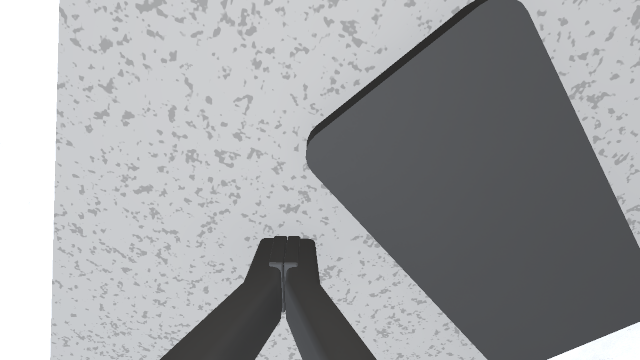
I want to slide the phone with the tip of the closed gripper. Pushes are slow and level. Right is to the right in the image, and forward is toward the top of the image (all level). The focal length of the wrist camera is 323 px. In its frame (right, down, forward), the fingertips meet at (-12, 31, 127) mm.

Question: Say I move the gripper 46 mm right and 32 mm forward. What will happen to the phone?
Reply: It slides, and turns clockwise by about 20° (seen from above).

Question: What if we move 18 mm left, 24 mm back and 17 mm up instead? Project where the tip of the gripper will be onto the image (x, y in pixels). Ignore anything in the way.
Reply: (239, 338)
